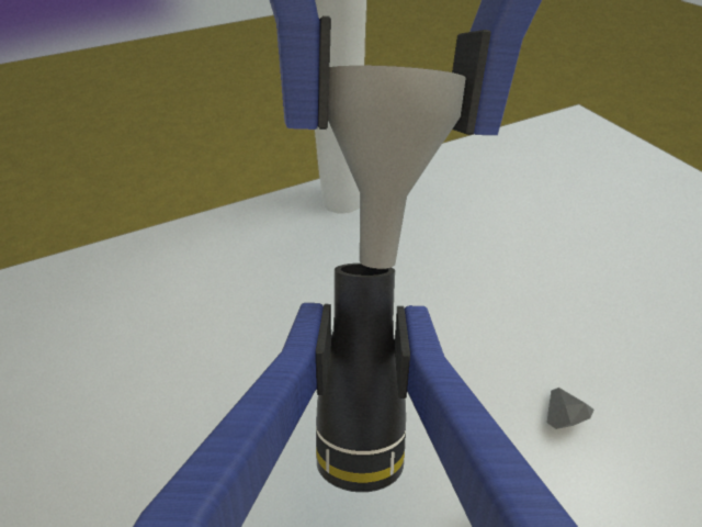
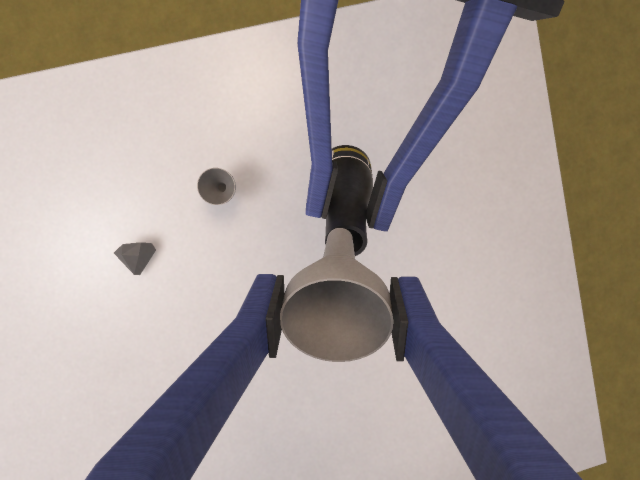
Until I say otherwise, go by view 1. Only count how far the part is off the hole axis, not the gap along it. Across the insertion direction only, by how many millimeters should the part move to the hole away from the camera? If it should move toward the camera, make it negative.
+4 mm
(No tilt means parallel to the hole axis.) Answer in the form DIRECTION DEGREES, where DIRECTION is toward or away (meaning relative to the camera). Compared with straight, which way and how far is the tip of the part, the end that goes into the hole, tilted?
away 6
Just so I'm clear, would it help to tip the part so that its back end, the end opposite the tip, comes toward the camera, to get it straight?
No
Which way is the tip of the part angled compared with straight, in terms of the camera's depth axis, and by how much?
Away from the camera, 6°
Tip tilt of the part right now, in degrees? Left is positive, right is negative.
+3°
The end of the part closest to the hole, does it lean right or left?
It leans left.
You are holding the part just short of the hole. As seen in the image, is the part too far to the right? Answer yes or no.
Yes
